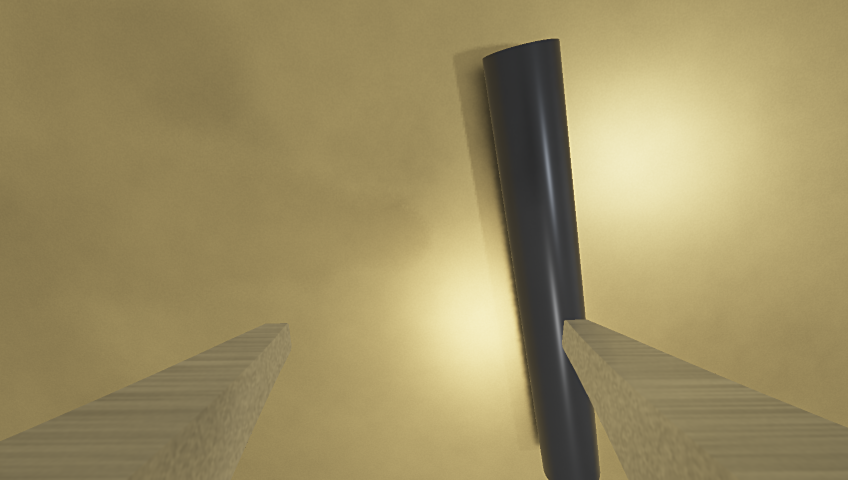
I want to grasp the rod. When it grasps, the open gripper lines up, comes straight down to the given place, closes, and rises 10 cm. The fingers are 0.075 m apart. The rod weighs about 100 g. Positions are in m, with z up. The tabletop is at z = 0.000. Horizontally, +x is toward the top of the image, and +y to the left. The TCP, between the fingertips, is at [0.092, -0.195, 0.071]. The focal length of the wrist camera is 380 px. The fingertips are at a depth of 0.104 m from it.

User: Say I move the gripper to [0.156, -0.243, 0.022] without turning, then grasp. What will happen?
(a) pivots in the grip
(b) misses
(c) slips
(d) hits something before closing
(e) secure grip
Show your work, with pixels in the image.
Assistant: Open fingertips: [456, 100] and [670, 97]
Their height above the table: 0.022 m
Way in: clear.
The fingers overlap it by 0.005 m from their tips.
They meet a corner or a slope.
That's too steep for friction to hold.
Answer: c

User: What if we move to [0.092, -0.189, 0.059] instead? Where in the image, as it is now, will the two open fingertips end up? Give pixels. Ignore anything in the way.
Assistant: [283, 314] and [529, 311]
